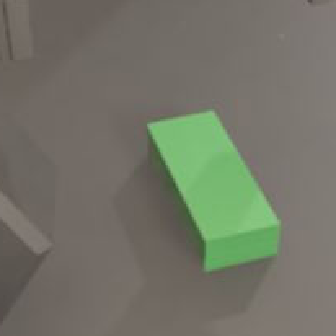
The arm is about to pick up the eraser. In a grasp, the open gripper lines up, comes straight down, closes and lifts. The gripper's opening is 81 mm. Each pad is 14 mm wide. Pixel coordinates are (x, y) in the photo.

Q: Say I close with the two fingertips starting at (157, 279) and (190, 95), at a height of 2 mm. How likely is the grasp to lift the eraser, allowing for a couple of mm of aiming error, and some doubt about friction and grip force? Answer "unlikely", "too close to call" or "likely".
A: too close to call
